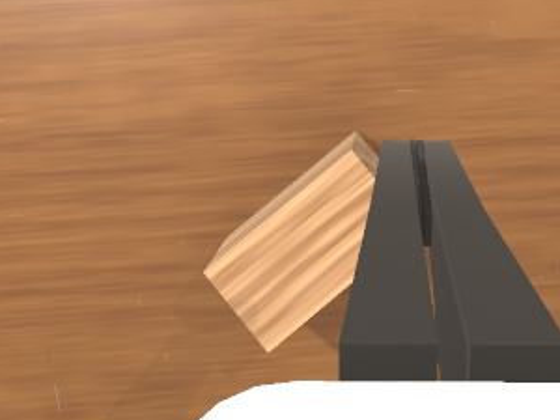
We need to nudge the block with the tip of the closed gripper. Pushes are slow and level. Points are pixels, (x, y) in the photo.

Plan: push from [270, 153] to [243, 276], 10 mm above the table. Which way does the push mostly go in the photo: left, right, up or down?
down

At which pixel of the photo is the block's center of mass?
[315, 233]

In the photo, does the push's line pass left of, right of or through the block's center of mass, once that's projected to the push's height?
Left of it

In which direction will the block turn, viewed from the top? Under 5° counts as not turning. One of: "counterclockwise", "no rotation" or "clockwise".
counterclockwise
